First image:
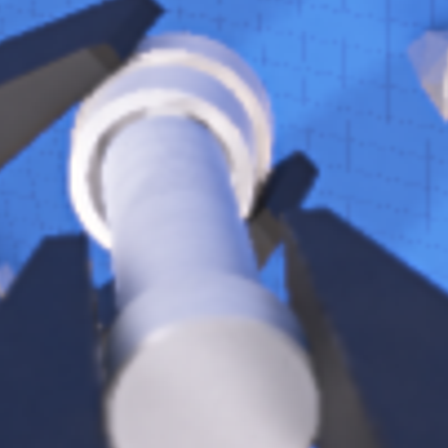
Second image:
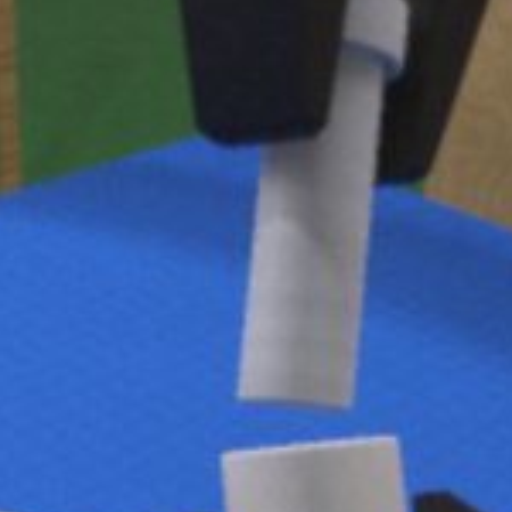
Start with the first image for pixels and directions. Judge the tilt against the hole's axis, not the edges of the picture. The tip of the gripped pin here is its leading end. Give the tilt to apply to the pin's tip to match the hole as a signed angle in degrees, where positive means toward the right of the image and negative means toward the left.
+11°
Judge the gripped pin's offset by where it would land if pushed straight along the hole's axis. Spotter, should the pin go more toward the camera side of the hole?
No
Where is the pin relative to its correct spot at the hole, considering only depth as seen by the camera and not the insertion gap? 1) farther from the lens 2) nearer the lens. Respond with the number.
2
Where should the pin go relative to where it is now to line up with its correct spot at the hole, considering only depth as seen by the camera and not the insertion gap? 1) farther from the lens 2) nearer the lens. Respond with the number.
1
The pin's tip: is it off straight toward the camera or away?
Toward, by 4°.
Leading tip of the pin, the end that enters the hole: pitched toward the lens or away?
Toward the lens
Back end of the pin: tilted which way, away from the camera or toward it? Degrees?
Away from the camera, 4°
